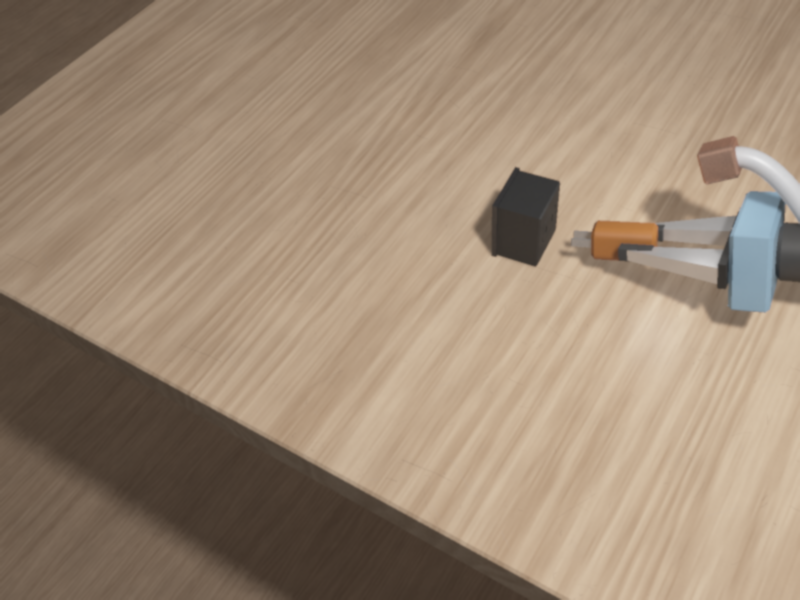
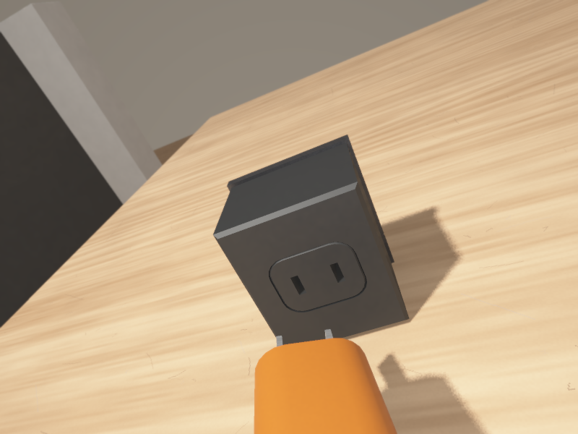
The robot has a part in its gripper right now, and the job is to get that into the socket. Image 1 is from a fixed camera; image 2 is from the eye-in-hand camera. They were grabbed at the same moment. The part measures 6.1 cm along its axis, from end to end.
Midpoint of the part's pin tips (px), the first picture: (572, 238)
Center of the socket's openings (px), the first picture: (549, 223)
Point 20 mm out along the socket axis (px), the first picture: (574, 230)
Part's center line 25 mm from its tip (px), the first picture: (606, 240)
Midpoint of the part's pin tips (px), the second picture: (304, 342)
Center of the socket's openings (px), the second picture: (317, 279)
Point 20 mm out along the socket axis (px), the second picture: (320, 327)
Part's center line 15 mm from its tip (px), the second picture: (311, 382)
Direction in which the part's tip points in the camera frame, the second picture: [-0.09, -0.30, 0.95]
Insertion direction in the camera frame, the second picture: [0.02, -0.49, 0.87]
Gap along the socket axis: 21 mm
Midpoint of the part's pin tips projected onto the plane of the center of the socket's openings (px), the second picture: (304, 290)
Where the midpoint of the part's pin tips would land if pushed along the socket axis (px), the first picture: (546, 230)
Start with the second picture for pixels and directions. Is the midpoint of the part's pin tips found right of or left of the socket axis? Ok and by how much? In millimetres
4 mm left
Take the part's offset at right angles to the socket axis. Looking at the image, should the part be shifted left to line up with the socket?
No
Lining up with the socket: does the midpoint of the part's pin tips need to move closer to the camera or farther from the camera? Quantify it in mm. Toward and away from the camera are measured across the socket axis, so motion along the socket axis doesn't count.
4 mm closer
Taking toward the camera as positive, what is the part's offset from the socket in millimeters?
-4 mm
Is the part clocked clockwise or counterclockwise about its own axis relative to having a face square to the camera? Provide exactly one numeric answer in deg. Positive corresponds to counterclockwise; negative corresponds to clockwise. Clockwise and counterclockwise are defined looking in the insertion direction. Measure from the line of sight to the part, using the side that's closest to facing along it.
-4
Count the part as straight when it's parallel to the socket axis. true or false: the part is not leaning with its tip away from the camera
false
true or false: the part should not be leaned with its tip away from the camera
true
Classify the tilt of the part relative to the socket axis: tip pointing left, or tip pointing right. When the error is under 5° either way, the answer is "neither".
Left
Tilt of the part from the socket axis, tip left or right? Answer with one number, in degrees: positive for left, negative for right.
7
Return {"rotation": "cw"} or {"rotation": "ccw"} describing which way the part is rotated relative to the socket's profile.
{"rotation": "cw"}
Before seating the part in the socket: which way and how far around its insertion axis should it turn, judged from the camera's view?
counterclockwise 18°
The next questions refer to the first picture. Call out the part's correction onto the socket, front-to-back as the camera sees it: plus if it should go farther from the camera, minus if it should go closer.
+2 mm
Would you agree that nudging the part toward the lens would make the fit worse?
Yes
